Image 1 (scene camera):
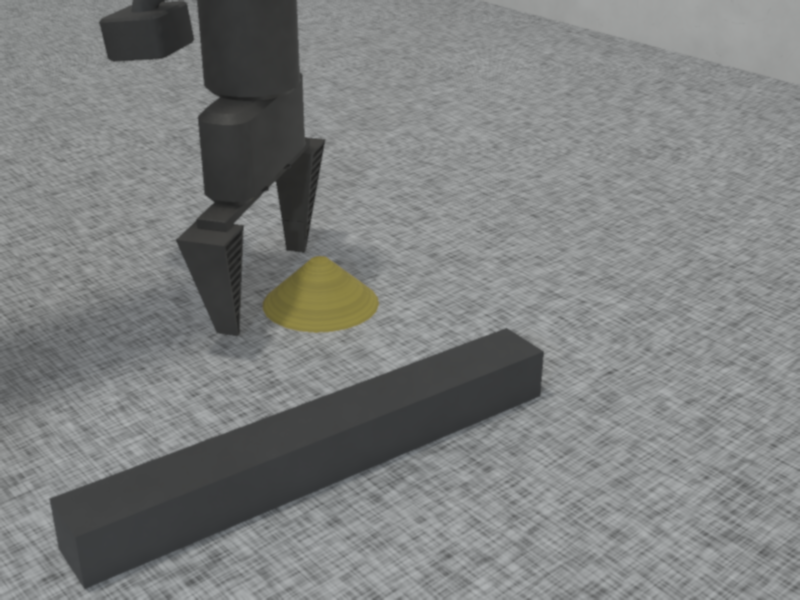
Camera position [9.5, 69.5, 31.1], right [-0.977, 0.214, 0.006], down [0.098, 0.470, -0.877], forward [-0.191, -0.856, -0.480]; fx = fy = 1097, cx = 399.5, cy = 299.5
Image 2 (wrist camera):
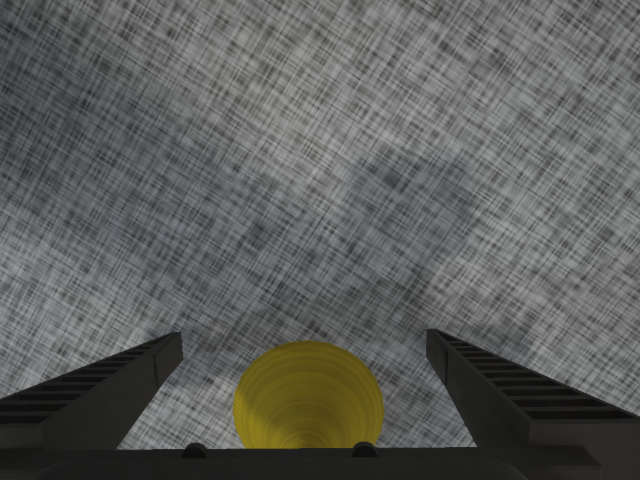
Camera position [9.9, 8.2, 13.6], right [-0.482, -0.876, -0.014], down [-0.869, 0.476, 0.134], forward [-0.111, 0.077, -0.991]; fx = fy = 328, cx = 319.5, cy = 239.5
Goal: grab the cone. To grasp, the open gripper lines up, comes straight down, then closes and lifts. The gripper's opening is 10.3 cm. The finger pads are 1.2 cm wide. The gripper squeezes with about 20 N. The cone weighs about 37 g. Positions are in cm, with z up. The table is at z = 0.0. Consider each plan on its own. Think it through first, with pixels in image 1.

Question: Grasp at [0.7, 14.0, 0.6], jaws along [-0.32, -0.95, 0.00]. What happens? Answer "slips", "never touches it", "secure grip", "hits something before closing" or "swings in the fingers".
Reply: Open fingertips: [324, 342] and [352, 257]
Their height above the table: 0.6 cm
Way in: clear.
The fingers overlap it by 2.3 cm from their tips.
They meet a corner or a slope.
That's too steep for friction to hold.
Answer: slips

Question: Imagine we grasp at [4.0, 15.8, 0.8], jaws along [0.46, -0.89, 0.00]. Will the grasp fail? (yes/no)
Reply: Open fingertips: [238, 280] and [343, 350]
Their height above the table: 0.8 cm
Way in: clear.
The fingers overlap it by 0.3 cm from their tips.
They only catch its edge, so the first finger pushes it aside.
Answer: yes
